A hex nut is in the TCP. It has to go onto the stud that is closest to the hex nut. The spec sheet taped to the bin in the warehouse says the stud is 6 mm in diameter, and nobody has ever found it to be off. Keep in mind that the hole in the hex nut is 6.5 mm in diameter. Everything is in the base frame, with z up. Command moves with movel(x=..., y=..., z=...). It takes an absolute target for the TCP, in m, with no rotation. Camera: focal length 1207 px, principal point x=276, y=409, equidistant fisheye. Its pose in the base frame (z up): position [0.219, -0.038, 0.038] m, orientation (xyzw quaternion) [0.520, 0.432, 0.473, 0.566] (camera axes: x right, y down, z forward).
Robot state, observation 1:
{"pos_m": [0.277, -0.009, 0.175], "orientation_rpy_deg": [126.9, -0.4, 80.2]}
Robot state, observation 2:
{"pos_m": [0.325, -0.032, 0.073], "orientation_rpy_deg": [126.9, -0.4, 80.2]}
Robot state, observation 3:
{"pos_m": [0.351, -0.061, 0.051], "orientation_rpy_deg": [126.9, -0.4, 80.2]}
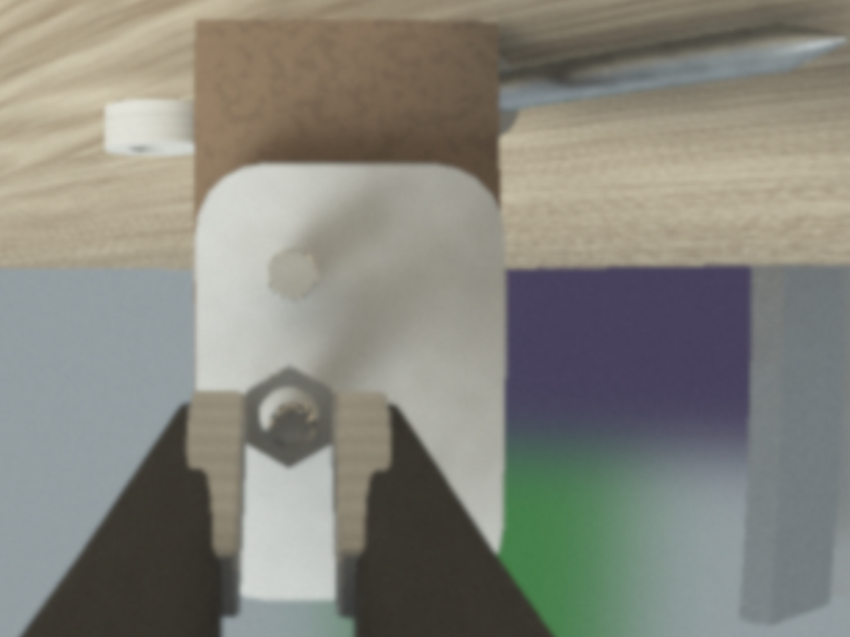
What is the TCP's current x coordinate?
0.351

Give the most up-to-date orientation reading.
[126.9, -0.4, 80.2]
